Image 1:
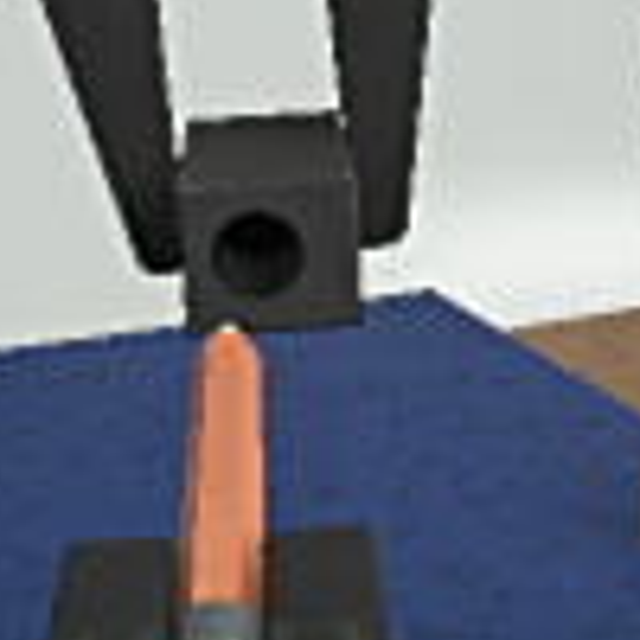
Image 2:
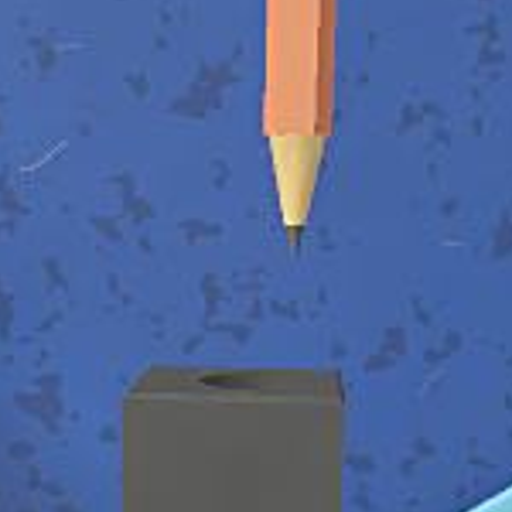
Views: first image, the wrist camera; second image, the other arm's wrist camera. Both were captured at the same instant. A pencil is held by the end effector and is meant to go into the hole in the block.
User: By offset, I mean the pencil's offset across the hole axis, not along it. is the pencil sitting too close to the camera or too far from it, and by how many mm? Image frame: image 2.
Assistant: too far from the camera, 4.8 mm
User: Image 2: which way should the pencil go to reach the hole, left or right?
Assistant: left
